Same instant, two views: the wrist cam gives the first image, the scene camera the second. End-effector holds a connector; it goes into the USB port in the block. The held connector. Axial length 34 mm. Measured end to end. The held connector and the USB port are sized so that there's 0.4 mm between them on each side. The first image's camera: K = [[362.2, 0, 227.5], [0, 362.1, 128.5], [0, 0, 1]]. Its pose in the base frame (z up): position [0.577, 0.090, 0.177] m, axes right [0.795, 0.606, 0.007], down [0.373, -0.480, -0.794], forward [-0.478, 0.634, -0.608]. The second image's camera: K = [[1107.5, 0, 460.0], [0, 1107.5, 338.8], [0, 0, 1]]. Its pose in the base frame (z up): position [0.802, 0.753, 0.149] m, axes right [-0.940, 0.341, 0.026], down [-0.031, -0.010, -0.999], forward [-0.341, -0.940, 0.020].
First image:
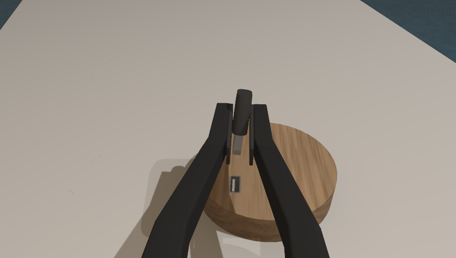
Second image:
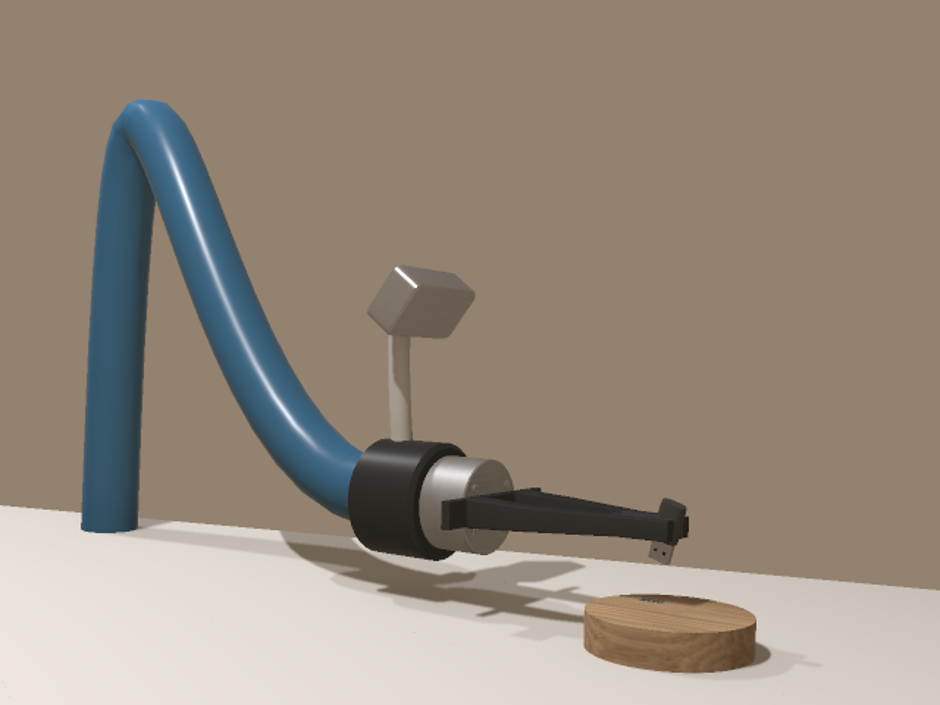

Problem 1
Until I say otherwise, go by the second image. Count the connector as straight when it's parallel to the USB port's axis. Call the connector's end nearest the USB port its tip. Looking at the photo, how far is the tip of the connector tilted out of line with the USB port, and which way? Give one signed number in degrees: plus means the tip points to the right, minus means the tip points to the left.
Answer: -13°
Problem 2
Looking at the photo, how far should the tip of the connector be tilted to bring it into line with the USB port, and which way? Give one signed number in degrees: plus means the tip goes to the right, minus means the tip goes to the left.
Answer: 13°
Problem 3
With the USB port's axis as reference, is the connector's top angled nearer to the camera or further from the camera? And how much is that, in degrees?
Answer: nearer, 13 degrees
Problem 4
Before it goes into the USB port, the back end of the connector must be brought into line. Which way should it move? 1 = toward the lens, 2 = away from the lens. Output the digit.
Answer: 2
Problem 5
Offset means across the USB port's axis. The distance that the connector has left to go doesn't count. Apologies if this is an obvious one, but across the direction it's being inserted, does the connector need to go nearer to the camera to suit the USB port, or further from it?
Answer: further
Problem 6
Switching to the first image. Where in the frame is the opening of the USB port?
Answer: (235, 184)
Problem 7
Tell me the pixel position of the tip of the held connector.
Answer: (236, 150)
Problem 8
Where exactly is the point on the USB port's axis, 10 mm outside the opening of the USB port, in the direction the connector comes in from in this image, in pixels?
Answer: (235, 172)
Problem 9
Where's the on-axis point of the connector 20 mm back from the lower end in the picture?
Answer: (241, 117)
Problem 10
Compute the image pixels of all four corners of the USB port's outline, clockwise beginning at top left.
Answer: (231, 176), (239, 176), (239, 192), (230, 191)
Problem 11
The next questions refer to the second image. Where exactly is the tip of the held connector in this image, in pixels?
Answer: (659, 560)
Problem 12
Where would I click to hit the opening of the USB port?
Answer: (651, 601)
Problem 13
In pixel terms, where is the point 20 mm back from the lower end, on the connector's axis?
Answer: (668, 527)
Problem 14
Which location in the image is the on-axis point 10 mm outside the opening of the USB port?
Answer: (652, 582)
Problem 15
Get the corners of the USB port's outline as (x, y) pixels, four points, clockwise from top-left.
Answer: (639, 600), (643, 598), (664, 601), (660, 603)
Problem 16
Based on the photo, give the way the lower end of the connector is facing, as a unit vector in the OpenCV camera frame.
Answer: [-0.21, 0.95, 0.23]
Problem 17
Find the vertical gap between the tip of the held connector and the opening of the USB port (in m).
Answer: 0.0229 m
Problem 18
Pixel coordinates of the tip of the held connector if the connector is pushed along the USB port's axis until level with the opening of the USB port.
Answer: (658, 602)
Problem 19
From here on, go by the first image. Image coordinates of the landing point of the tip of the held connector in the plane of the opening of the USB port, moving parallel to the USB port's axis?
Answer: (235, 179)
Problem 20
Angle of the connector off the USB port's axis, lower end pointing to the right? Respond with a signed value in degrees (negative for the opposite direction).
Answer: -6
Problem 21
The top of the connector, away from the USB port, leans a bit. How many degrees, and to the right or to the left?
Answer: 6° to the right
